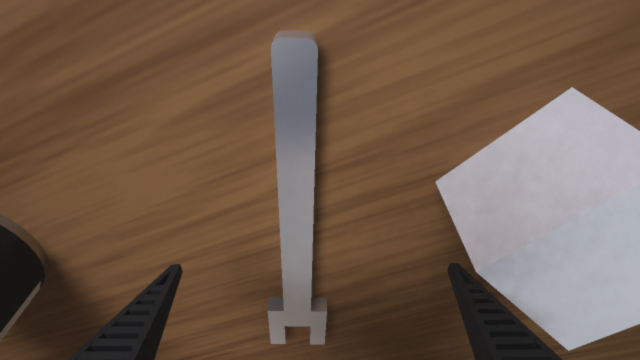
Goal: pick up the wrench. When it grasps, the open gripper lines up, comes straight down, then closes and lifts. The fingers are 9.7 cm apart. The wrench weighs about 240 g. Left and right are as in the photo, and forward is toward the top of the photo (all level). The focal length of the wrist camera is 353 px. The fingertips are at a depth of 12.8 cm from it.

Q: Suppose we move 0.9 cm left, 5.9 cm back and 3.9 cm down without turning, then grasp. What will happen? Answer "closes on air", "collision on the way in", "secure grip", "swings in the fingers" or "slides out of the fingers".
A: secure grip

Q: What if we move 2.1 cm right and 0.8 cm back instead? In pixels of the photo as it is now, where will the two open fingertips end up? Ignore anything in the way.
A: [242, 281] and [499, 279]

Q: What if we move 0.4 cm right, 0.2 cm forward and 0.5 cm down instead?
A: [196, 253] and [456, 252]
